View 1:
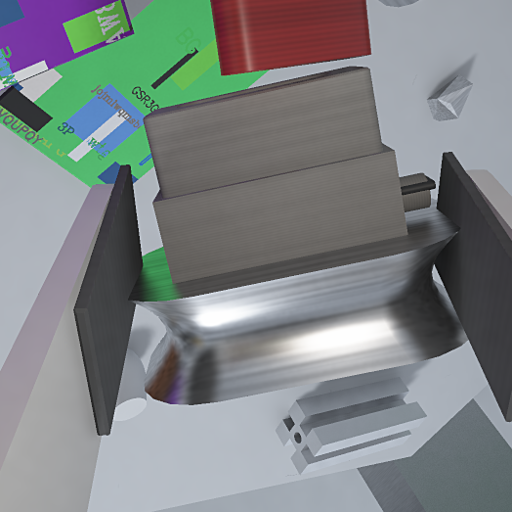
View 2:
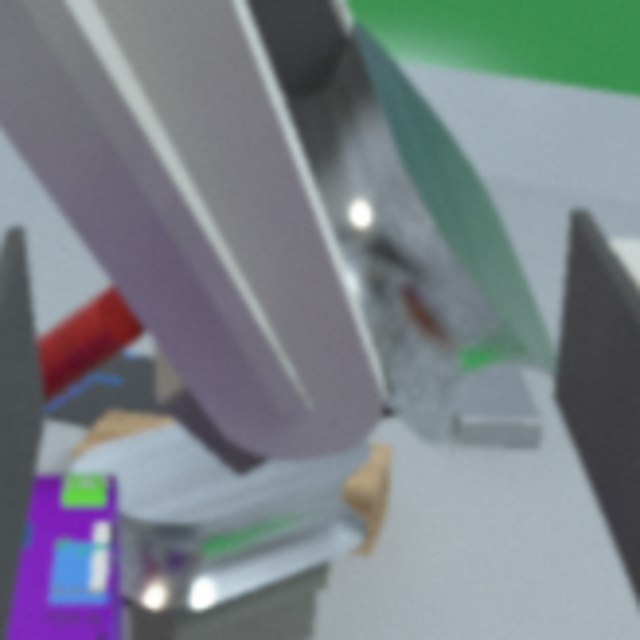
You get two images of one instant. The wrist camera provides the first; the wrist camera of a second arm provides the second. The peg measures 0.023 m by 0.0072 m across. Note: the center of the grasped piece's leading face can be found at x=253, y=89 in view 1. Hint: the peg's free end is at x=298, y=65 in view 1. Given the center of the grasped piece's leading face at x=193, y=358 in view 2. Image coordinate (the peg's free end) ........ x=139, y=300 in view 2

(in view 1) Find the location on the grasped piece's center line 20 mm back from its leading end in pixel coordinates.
x=279, y=218

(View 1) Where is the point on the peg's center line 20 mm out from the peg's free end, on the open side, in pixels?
x=316, y=207

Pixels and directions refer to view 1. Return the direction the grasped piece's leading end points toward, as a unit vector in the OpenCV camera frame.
[-0.21, -0.94, -0.26]

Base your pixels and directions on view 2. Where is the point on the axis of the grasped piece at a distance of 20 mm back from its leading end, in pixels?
x=319, y=275

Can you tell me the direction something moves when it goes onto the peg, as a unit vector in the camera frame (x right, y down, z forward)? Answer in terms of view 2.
[-0.76, 0.48, 0.44]

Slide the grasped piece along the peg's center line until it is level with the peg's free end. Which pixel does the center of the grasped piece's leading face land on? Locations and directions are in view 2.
x=179, y=367

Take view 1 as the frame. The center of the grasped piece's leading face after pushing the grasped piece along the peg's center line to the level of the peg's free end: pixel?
x=251, y=73

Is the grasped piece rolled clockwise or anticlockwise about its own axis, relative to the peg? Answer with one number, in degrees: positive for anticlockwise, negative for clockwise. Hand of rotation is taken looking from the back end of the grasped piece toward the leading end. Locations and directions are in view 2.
27

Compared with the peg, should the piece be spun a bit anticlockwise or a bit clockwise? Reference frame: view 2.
clockwise

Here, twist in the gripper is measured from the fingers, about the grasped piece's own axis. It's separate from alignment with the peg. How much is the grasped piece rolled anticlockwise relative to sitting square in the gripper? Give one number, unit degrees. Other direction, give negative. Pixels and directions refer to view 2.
0

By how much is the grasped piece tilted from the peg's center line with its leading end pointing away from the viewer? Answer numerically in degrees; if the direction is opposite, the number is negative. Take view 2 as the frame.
-5

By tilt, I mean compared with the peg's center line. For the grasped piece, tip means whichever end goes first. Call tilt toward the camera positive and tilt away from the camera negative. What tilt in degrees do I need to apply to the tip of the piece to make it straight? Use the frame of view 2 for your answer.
-5°

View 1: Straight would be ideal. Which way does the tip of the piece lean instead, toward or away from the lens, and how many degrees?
Toward the lens, 3°

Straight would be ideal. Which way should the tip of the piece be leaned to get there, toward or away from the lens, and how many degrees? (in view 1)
Away from the lens, 3°
